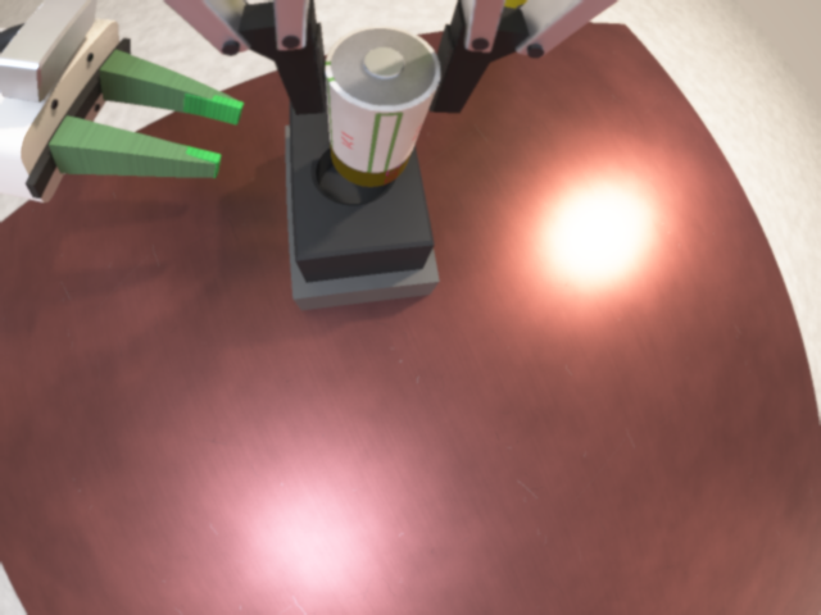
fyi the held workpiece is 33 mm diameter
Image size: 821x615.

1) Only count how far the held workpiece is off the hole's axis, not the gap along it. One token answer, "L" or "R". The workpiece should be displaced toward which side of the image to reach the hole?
L

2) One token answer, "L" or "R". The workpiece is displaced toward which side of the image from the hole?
R

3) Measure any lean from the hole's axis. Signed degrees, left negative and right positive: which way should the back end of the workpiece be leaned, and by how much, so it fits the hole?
-2°

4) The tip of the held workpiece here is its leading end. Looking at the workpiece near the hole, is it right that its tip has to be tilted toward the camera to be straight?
Yes

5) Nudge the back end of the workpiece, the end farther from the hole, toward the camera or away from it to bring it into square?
Away from it
